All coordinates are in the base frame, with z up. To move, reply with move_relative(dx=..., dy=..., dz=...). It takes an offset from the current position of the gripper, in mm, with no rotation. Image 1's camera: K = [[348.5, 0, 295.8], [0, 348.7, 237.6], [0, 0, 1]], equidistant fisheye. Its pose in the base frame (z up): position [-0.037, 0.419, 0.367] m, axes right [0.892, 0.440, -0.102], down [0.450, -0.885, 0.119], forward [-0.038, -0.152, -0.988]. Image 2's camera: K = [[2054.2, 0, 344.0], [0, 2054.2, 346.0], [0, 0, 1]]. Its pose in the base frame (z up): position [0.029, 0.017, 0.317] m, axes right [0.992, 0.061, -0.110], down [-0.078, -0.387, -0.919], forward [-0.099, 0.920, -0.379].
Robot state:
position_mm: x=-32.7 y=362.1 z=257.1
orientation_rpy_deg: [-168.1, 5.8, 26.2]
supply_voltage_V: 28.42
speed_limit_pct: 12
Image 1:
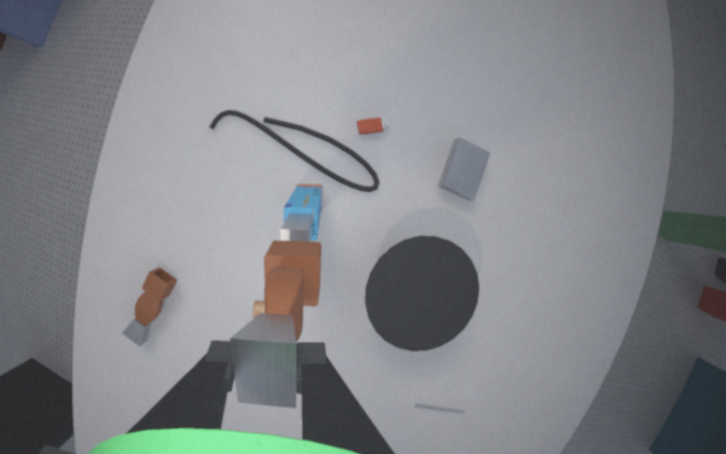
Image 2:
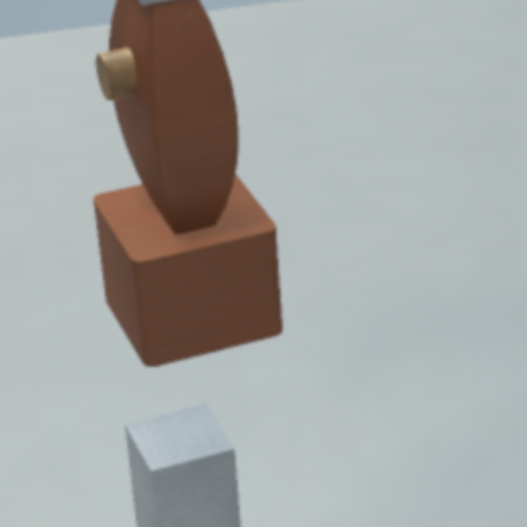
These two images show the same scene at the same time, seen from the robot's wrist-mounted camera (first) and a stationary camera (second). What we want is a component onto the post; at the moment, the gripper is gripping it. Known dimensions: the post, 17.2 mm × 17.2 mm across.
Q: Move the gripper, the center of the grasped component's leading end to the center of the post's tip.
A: move_relative(dx=-7.4, dy=5.6, dz=-27.2)
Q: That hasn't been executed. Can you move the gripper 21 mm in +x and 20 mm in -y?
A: move_relative(dx=21.0, dy=-20.0, dz=0.0)
